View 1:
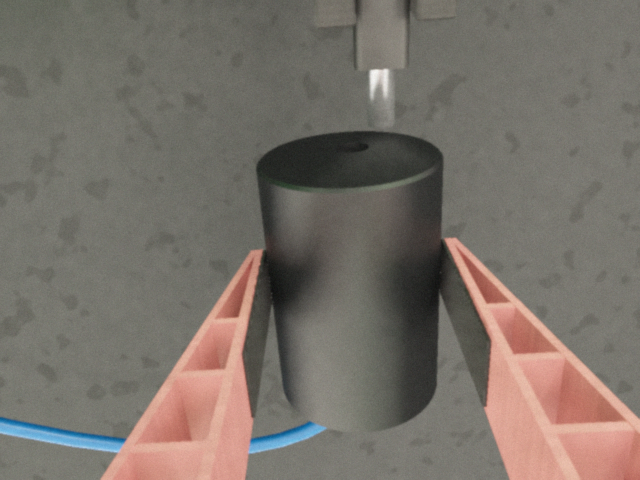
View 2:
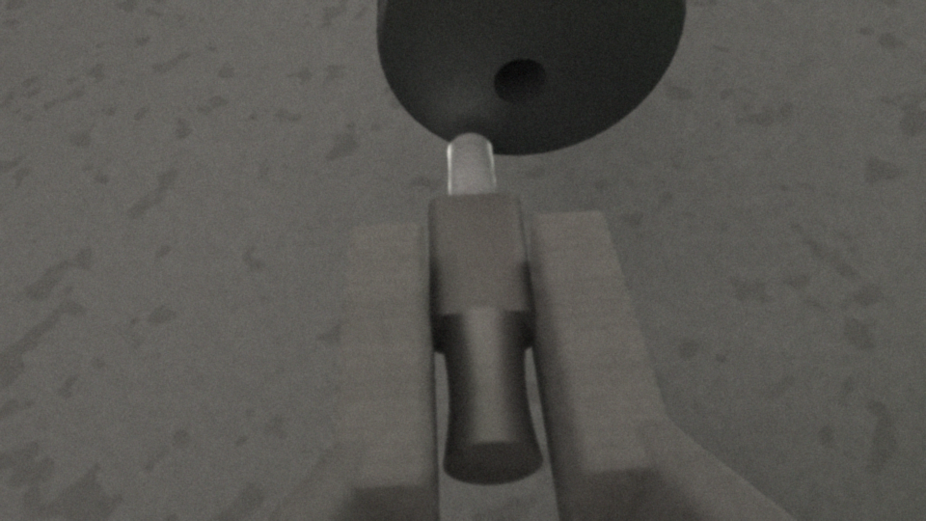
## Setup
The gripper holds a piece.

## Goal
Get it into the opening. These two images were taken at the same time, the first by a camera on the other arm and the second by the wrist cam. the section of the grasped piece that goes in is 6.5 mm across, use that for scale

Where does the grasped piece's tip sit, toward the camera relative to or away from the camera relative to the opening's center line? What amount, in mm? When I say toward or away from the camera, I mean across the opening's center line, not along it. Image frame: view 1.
away, 10.4 mm

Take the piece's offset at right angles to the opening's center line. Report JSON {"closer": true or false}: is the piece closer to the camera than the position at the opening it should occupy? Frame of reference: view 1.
{"closer": false}

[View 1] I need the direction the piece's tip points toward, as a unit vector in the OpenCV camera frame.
[0.06, 0.88, 0.47]

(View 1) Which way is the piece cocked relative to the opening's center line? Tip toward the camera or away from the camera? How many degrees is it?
away, 2 degrees

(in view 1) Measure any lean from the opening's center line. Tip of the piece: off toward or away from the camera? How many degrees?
Away, 2°

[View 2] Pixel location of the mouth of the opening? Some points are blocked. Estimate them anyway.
[520, 81]

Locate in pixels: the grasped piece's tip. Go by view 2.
[469, 150]

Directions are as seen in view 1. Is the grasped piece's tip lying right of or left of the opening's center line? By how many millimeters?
right, 6.6 mm

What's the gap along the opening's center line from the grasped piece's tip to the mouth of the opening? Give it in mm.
2.1 mm

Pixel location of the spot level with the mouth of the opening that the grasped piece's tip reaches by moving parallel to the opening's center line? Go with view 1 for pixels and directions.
[380, 133]

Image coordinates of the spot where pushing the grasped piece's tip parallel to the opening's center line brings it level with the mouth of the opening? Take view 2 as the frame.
[468, 140]

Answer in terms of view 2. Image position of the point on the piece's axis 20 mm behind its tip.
[477, 251]

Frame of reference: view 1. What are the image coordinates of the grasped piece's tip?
[380, 124]

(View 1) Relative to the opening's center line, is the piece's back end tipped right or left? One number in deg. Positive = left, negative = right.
-1

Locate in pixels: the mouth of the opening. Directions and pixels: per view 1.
[352, 147]

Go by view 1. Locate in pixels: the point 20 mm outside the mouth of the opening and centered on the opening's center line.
[348, 55]

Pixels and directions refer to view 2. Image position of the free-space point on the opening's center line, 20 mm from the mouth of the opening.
[539, 184]

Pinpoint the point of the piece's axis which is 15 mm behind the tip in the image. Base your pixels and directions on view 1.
[380, 60]

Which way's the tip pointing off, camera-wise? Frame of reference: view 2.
Away from the camera.
